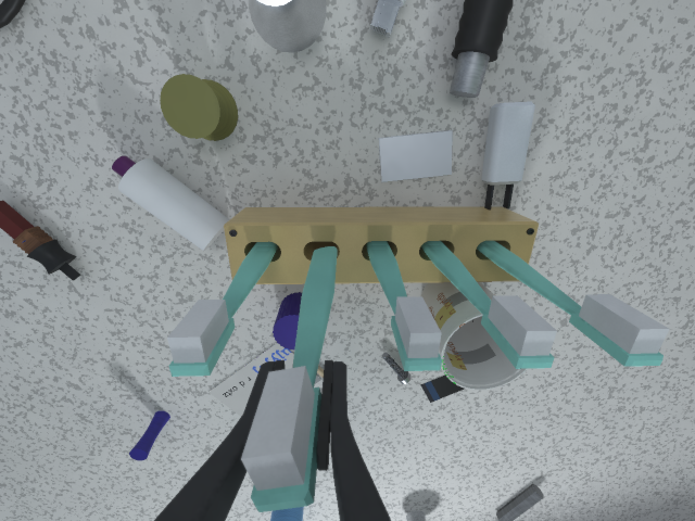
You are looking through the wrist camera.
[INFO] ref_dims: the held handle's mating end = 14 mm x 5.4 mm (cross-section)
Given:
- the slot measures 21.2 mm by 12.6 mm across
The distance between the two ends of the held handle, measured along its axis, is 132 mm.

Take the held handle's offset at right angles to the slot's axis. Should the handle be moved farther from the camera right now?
Yes

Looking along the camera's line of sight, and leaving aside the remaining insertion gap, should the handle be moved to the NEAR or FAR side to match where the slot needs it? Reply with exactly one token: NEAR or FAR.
FAR

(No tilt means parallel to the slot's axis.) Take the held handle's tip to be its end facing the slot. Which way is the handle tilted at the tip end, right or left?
Right

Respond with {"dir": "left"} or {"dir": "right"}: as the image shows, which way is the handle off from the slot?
{"dir": "right"}

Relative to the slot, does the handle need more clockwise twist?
Yes.

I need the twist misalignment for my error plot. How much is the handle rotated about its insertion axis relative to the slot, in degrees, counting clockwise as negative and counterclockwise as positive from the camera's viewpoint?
12°

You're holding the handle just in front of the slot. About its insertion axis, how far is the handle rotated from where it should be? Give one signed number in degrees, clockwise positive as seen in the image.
-12°

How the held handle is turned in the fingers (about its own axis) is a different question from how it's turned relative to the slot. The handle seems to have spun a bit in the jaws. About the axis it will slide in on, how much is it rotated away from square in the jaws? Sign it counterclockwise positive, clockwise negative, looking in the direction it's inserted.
12°

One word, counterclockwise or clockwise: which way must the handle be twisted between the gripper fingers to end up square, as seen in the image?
clockwise
